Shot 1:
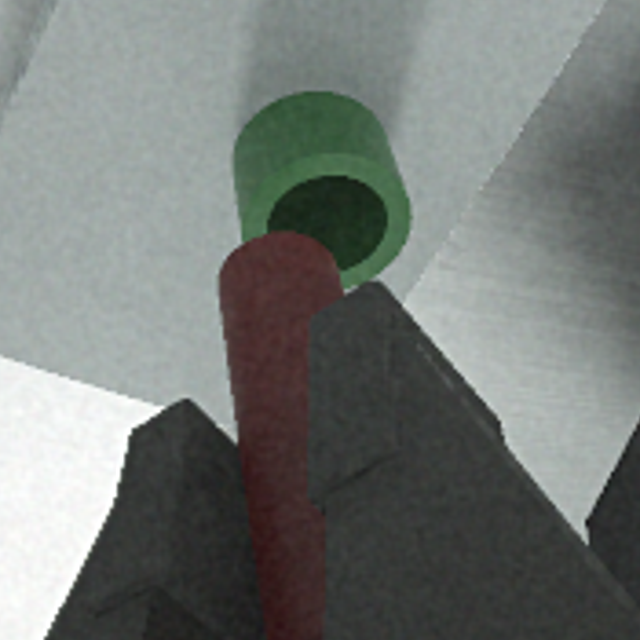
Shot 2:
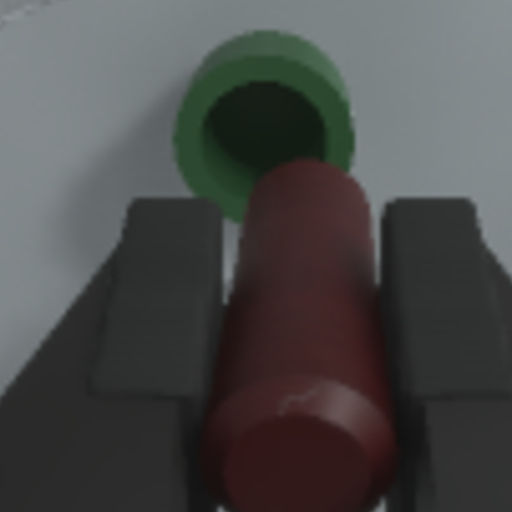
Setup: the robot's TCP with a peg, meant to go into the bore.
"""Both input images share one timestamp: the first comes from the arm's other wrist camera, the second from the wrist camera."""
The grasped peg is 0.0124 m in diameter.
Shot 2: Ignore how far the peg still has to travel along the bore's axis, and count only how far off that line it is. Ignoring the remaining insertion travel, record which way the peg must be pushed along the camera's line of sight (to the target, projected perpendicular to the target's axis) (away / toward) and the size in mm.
Toward, 5 mm
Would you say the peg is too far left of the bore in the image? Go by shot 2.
No
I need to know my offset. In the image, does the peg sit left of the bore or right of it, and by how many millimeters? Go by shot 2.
Right of it, 5 mm
